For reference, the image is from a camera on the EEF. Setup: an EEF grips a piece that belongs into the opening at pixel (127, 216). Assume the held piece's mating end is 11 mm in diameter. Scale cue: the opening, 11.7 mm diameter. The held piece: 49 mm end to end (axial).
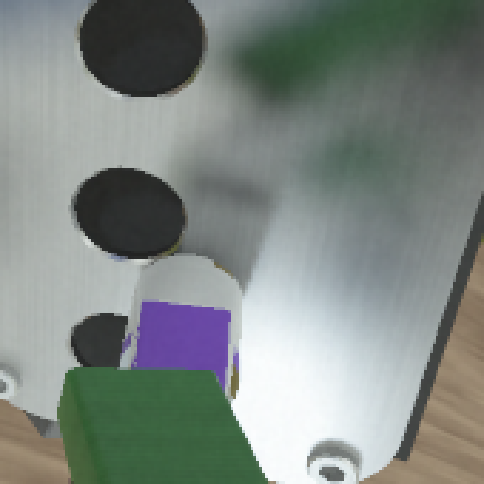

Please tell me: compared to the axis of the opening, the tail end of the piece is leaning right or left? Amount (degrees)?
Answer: right, 6 degrees
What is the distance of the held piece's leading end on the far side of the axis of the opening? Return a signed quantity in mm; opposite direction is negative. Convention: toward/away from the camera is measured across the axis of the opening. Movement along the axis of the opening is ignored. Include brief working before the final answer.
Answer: Tip at [187, 294], opening at [127, 216]
Gap along the axis ≈ 0.9 mm
Pushed straight in, it lands at [189, 290]
Its miss has a component of 48.2 px to the far side
Scale that way ≈ 7.35 px/mm
Offset = 48.2 / 7.35 = 6.6 mm
Final answer: +6.6
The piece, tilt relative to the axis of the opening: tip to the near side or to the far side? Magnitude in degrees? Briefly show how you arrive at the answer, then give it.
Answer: If it were straight, the piece would be seen about 39° from end-on
It's seen about 34° from end-on
Its tail end leans 39 - 34 = 5° to the near side, so its tip points to the far side
Final answer: far side, 5 degrees
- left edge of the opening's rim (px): [75, 198]
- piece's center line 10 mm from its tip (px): [181, 349]
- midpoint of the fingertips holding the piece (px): [111, 464]
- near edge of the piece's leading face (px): [203, 257]
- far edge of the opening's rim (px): [112, 256]
